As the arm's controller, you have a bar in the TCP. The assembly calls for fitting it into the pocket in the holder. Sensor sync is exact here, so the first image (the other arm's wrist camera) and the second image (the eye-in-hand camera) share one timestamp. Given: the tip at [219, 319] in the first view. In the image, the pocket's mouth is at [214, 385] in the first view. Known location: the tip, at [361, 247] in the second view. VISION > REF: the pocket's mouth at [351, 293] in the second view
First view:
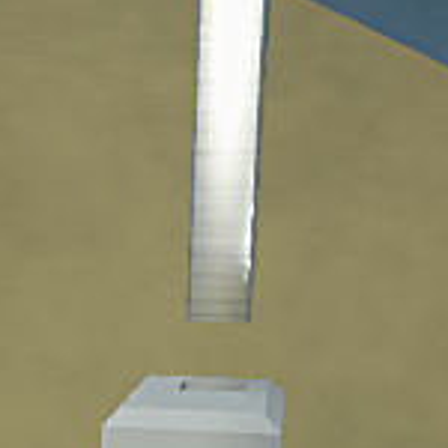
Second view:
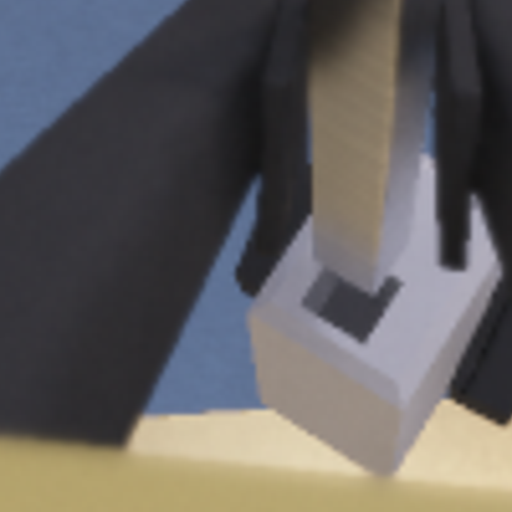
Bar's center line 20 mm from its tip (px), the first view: [225, 187]
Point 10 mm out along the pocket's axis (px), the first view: [217, 324]
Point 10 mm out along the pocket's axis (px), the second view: [352, 272]
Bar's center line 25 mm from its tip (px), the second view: [365, 185]
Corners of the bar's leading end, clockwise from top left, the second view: [349, 199], [412, 237], [373, 297], [310, 258]
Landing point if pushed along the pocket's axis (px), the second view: [360, 271]
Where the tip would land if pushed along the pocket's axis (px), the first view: [216, 388]
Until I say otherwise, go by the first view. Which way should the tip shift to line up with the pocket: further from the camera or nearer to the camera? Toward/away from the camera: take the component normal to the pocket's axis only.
Further
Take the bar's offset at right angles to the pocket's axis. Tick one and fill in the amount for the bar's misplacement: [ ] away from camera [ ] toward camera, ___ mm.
Toward camera, 3.4 mm
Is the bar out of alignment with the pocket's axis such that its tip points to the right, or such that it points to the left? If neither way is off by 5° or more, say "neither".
neither
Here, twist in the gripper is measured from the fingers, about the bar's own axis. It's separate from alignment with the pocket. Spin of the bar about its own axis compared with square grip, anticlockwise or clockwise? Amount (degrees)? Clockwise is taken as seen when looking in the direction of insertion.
Clockwise, 28°
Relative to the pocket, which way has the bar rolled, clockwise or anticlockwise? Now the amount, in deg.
0°
